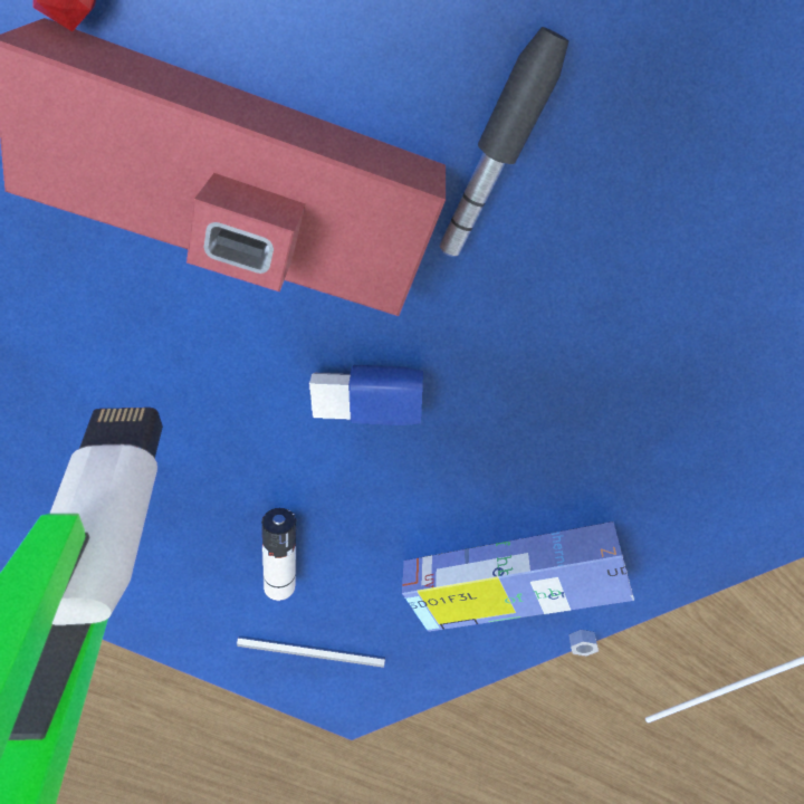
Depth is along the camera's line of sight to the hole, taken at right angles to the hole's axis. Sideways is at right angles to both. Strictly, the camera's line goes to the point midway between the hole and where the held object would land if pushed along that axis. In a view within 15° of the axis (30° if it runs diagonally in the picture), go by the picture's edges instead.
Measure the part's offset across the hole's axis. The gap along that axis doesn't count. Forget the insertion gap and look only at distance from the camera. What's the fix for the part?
Move it toward the camera.
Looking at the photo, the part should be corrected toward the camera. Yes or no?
Yes
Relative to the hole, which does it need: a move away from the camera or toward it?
toward
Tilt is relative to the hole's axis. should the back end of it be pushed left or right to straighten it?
left
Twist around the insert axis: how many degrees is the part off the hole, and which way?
16°, counterclockwise
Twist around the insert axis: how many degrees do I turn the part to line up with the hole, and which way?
16°, clockwise
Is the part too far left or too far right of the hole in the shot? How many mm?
Left, 3 mm
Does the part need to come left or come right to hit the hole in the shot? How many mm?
Right, 3 mm
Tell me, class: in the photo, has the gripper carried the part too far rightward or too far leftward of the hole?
It has carried it too far leftward.
